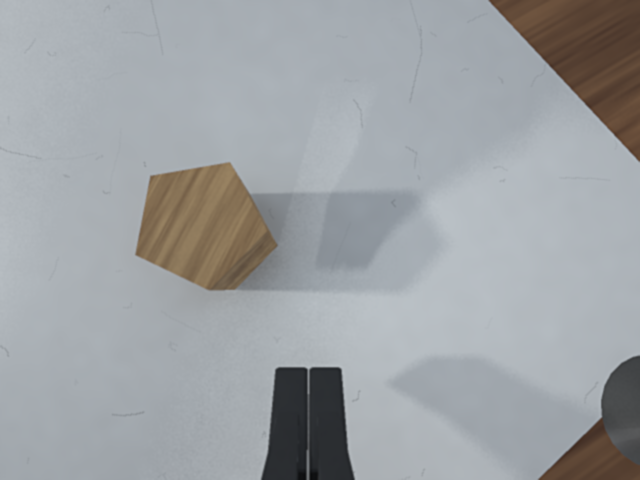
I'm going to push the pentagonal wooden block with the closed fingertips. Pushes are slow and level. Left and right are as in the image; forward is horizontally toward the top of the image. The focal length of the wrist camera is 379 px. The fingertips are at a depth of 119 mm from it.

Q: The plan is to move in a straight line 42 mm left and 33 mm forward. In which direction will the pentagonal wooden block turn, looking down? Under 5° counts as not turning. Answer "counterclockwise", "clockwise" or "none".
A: clockwise

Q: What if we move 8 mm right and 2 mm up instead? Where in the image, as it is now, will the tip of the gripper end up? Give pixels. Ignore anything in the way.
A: (335, 382)

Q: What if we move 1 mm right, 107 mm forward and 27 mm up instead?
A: (312, 6)

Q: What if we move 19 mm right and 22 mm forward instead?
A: (368, 308)
